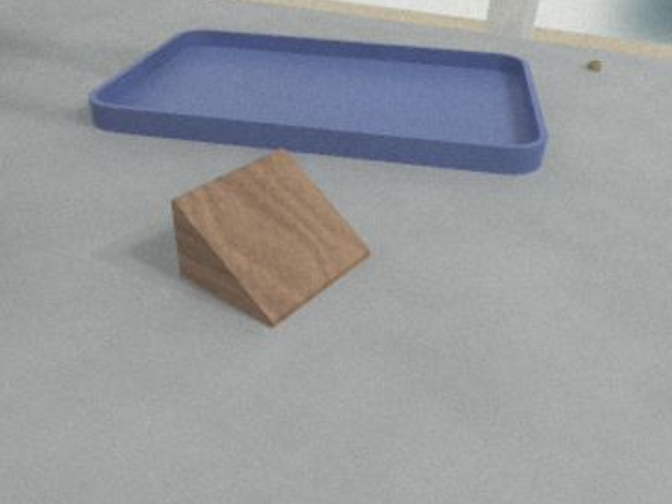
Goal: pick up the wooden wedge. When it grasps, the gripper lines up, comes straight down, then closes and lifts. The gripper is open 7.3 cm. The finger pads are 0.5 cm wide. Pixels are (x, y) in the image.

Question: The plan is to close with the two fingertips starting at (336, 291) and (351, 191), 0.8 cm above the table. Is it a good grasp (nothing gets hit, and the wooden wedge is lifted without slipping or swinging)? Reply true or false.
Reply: false
